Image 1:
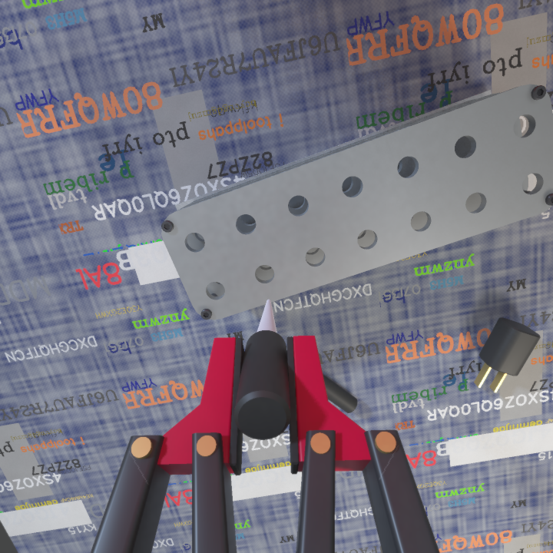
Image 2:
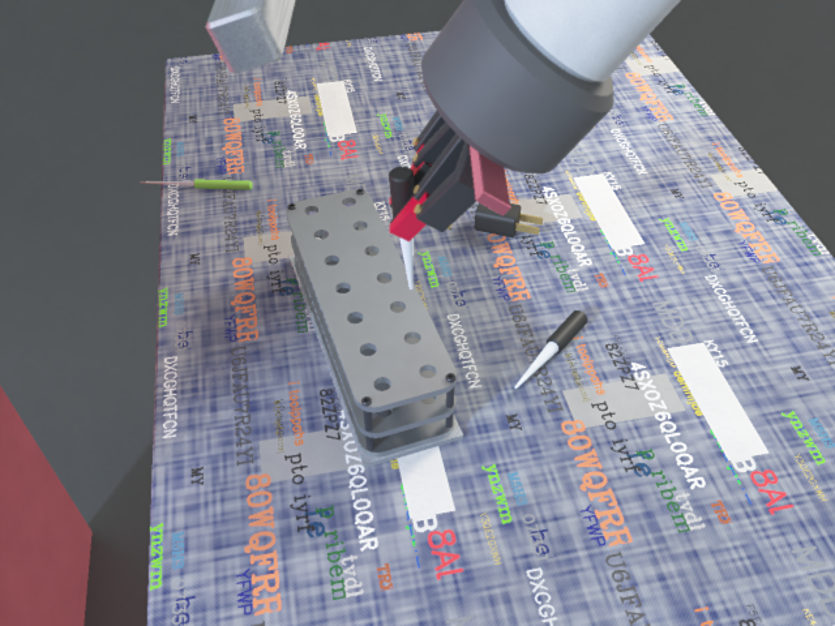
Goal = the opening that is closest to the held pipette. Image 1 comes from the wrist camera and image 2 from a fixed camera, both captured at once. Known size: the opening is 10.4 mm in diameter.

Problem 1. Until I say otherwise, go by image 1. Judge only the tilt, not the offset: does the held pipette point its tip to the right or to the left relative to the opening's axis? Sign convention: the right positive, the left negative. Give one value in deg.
0
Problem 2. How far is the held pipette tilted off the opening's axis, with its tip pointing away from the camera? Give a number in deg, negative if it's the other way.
3
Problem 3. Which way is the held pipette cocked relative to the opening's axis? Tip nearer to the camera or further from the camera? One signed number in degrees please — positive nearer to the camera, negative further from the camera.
-3
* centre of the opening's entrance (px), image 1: (264,274)
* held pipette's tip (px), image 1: (268,301)
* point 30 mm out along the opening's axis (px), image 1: (262,293)
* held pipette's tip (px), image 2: (411,288)
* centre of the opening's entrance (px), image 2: (412,337)
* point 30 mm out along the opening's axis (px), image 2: (411,303)
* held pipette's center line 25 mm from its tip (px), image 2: (408,256)
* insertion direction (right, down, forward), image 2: [0.01, 0.68, 0.73]
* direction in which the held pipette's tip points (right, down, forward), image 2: [0.05, 0.68, 0.73]
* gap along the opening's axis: 40 mm
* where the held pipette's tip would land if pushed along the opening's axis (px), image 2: (412,334)
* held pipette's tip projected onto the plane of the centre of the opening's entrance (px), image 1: (270,273)
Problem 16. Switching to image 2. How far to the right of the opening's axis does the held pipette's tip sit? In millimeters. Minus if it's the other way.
0
